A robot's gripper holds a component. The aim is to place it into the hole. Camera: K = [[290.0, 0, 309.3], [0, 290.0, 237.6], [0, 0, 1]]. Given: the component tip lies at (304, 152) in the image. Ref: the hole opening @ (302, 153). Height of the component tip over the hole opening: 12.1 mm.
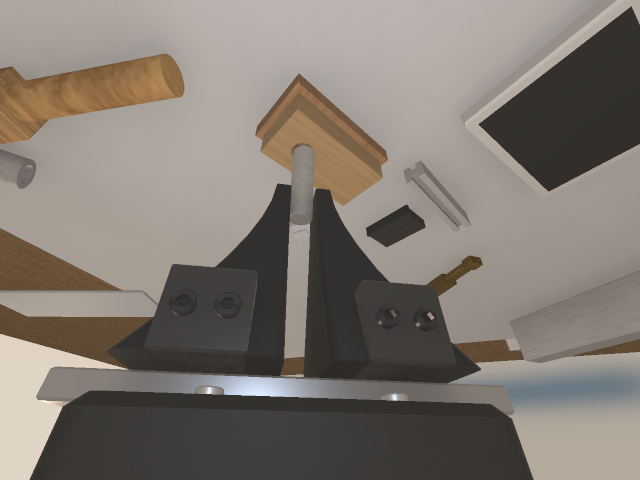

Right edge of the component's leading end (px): (313, 153)
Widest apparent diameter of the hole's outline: 21 px
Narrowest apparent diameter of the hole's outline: 17 px
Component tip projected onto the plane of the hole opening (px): (305, 135)
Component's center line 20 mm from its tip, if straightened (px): (302, 186)

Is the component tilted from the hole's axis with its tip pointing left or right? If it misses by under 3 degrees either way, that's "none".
none

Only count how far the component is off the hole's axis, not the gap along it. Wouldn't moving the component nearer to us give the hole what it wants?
No

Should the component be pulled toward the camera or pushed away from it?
pushed

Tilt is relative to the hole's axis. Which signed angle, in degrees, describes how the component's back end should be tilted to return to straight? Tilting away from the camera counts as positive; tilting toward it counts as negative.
-10°
